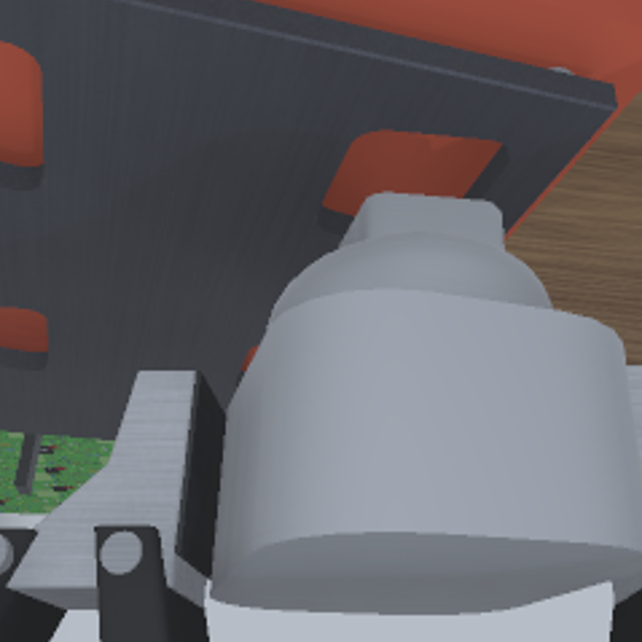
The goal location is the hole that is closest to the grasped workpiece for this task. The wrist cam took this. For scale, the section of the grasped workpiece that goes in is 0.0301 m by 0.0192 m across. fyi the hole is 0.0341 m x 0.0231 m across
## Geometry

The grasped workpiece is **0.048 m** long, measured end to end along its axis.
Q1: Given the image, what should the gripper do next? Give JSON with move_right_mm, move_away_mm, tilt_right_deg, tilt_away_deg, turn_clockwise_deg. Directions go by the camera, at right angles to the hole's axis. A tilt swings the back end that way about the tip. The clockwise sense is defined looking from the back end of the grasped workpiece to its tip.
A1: {"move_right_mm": 0.0, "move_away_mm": 0.0, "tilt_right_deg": 0, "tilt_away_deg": 0, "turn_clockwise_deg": 0}
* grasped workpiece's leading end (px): (405, 242)
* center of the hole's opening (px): (405, 195)
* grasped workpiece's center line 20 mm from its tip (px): (407, 369)
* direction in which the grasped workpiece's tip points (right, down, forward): [0.00, -0.86, 0.51]
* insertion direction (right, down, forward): [0.00, -0.86, 0.51]
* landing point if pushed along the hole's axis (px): (405, 195)
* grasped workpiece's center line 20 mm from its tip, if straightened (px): (407, 369)
